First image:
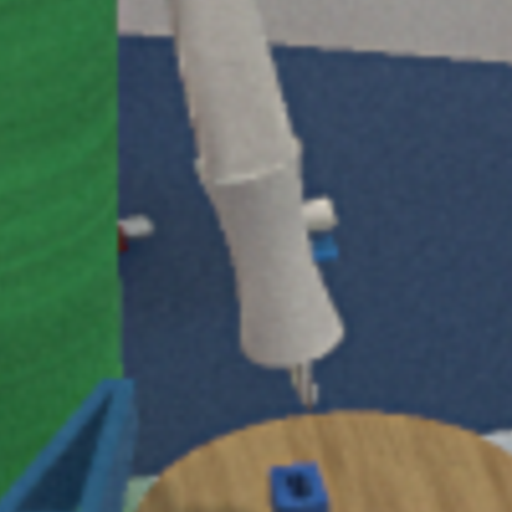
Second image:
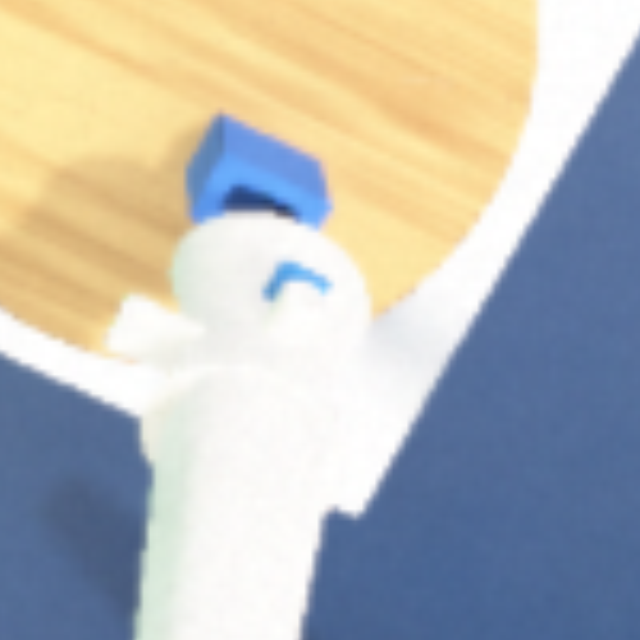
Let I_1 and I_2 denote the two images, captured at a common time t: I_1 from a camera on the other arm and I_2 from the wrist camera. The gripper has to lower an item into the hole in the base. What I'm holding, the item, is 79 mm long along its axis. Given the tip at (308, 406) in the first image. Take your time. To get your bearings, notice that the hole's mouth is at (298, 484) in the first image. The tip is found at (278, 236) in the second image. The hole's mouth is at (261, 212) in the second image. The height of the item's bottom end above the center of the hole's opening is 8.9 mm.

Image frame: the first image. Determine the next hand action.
Swing the item's back end 10° right and 2° towards the camera, pivoting on its tip. Move the item 1.5 mm left. Then slide it straight in.
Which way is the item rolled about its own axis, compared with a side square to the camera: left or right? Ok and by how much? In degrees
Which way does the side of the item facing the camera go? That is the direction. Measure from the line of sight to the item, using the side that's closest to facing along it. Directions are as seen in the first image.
Unclear from this view: somewhere between 30° left and 20° right. I'd look again from closer, or from another side.
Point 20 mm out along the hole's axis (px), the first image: (288, 309)
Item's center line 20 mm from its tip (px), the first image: (264, 225)
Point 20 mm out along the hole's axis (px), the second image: (281, 320)
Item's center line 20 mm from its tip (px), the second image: (255, 385)
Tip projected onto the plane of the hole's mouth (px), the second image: (269, 190)
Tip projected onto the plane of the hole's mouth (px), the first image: (312, 481)
